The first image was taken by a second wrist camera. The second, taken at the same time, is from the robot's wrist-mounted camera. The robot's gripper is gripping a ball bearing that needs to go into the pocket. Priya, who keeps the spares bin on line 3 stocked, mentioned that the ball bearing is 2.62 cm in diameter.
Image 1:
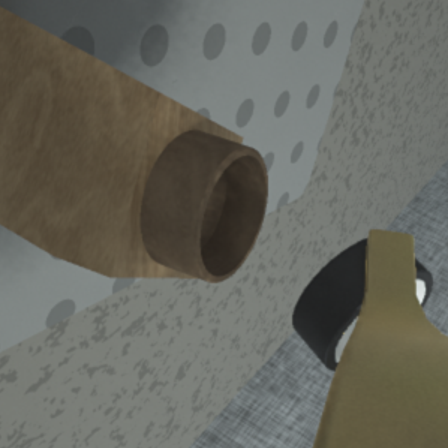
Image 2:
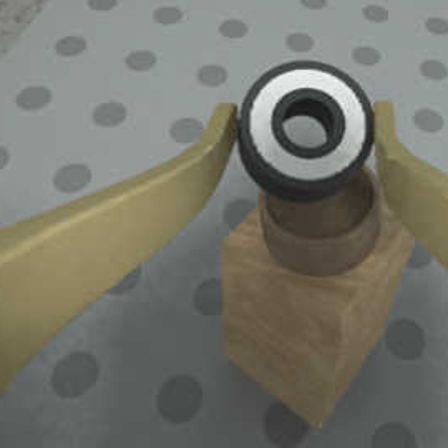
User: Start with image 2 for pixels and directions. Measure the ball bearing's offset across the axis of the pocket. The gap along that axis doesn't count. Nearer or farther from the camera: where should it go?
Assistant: farther

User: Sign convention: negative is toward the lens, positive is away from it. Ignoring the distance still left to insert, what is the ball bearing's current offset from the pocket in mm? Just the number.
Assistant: -11.4

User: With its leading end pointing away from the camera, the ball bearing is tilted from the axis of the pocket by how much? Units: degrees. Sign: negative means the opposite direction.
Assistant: 27

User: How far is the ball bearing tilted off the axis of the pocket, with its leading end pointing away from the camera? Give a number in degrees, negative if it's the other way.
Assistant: 27

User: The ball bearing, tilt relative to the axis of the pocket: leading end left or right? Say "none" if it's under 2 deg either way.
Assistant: left

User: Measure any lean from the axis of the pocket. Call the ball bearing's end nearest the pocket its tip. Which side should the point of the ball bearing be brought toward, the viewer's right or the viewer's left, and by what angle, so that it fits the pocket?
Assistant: The viewer's right, 9°
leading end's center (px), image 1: (348, 287)
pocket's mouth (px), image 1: (235, 217)
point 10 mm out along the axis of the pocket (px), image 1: (277, 232)
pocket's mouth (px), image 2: (319, 193)
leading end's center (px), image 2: (302, 138)
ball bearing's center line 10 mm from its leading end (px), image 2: (308, 122)
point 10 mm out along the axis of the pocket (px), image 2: (317, 166)
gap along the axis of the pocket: 31.1 mm
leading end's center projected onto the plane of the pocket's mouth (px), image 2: (310, 233)
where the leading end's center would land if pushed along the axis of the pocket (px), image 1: (205, 236)
